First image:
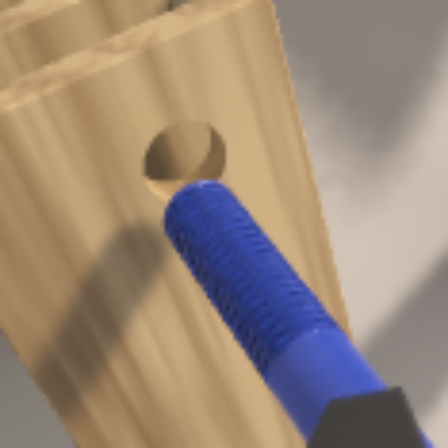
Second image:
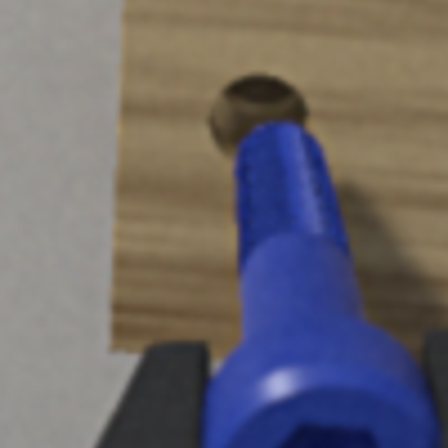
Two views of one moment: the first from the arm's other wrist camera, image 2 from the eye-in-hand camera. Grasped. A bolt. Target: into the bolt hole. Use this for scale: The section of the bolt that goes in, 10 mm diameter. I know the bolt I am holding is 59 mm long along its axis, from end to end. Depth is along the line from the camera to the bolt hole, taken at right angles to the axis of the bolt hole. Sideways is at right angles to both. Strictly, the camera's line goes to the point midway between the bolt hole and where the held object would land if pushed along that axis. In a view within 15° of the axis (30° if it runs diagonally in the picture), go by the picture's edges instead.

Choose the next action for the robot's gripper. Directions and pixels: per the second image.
Tilt the bolt's rear end 3° left, pivoting on its tip. Move the bolt 2.3 mm left and 2.1 mm towards the camera. Then slide it straight in.
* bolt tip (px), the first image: (198, 213)
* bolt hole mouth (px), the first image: (185, 162)
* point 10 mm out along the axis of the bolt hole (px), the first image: (214, 200)
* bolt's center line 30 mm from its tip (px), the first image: (309, 364)
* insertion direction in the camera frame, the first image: [-0.43, -0.62, 0.66]
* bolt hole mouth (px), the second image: (259, 122)
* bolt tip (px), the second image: (279, 164)
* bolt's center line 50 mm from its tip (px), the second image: (315, 407)
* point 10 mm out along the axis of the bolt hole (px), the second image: (258, 152)
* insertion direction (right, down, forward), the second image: [0.08, -0.42, 0.90]
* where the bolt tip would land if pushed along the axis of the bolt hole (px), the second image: (279, 141)
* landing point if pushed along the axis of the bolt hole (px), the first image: (177, 184)
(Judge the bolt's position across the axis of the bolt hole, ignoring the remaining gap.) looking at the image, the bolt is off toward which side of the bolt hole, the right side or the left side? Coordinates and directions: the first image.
the left side
